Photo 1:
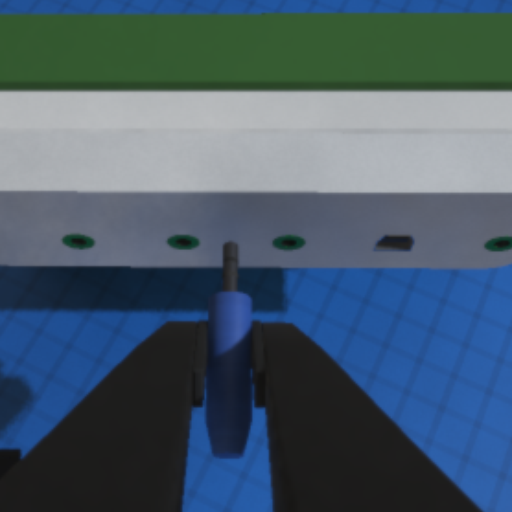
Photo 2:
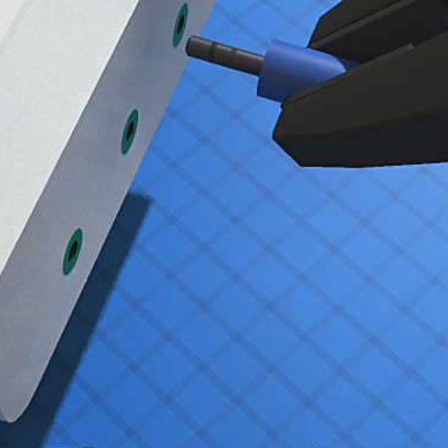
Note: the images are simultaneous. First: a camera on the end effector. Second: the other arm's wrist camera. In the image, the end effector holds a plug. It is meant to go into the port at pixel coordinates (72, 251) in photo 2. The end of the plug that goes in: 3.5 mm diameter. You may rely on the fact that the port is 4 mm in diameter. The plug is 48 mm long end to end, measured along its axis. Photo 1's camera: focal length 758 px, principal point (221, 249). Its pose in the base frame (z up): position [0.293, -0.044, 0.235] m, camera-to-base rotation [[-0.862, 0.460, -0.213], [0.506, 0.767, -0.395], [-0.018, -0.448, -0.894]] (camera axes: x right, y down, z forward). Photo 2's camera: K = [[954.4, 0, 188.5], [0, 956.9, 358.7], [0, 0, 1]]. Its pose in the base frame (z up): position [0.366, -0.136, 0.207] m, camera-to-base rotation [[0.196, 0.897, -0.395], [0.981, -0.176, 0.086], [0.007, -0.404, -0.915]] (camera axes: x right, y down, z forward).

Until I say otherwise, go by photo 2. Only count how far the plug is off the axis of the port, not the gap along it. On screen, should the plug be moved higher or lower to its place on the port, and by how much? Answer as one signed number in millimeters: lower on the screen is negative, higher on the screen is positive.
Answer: -38.4 mm
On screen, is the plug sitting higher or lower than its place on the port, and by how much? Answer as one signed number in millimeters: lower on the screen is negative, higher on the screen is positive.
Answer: +38.4 mm
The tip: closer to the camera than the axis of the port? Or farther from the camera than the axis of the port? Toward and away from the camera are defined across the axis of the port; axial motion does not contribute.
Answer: Farther
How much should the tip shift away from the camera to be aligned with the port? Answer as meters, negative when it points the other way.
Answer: -0.0111
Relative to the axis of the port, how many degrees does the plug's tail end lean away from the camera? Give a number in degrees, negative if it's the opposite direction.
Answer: 0
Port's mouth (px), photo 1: (78, 241)
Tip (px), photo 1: (230, 243)
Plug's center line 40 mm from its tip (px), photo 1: (228, 415)
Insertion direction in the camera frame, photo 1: [0.02, -0.89, 0.45]
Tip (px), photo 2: (187, 44)
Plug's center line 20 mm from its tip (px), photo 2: (299, 77)
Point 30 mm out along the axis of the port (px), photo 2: (241, 307)
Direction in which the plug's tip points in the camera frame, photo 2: [-0.94, -0.32, 0.13]
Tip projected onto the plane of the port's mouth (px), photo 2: (151, 34)
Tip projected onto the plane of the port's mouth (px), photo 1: (230, 218)
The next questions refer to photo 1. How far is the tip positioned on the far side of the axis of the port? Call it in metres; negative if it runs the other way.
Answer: -0.0169
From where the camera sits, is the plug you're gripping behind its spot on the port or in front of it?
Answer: In front
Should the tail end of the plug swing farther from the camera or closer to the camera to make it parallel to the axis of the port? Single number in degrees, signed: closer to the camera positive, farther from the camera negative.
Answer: 0
